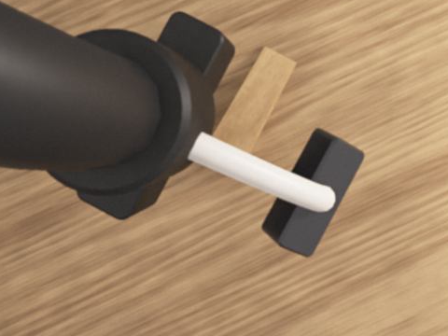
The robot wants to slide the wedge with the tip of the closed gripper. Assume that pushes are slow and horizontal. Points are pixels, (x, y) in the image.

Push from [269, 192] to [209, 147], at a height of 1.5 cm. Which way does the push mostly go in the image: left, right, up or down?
left

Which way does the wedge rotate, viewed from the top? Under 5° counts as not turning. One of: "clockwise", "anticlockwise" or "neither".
clockwise
